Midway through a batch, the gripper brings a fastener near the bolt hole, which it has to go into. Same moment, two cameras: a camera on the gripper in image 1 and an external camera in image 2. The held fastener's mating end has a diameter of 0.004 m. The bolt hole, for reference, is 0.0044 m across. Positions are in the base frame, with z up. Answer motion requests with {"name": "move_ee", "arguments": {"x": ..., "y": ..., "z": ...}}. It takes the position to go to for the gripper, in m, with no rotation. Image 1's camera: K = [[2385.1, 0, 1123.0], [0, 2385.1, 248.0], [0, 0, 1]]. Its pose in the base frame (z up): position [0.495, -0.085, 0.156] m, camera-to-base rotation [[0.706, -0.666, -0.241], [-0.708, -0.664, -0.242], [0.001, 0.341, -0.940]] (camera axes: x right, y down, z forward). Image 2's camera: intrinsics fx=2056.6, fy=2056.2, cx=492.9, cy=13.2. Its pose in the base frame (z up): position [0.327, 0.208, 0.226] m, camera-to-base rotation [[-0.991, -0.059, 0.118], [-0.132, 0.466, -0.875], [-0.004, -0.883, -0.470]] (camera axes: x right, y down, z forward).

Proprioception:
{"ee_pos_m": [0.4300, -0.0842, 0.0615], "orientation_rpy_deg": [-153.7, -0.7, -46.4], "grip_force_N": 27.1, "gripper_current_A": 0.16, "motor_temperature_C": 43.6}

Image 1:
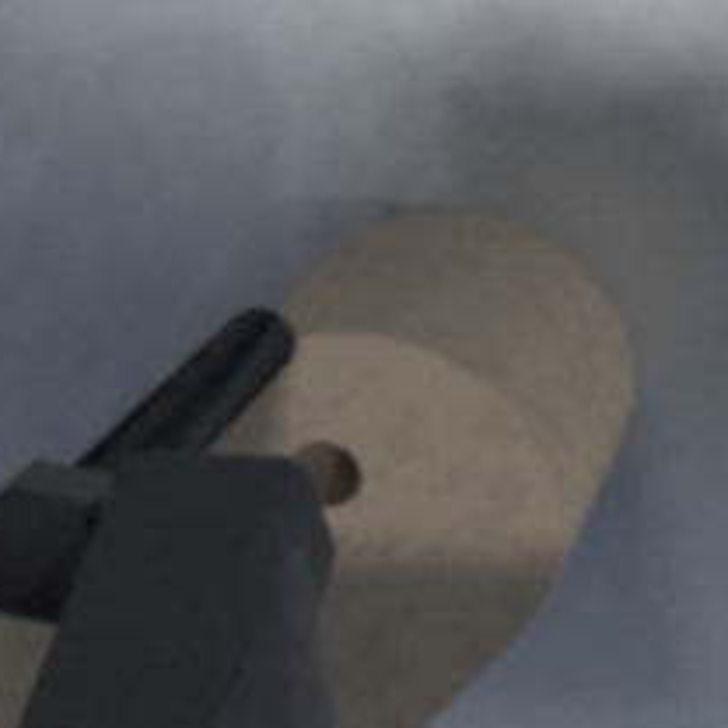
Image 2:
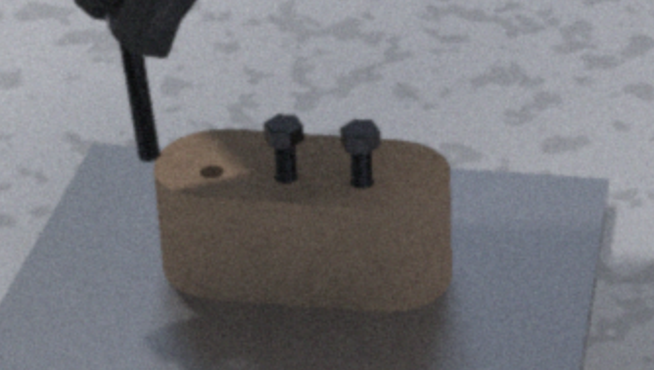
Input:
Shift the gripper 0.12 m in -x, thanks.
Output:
{"name": "move_ee", "arguments": {"x": 0.3100, "y": -0.0842, "z": 0.0615}}
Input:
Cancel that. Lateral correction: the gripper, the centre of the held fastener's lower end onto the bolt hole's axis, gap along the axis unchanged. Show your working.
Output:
Now at [0.4300, -0.0842, 0.0615]
Move by [-0.0084, -0.0081, 0.0000]
x: 0.4300 - 0.0084 = 0.4216
y: -0.0842 - 0.0081 = -0.0923
z: 0.0615 + 0.0000 = 0.0615
Answer: {"name": "move_ee", "arguments": {"x": 0.4216, "y": -0.0923, "z": 0.0615}}
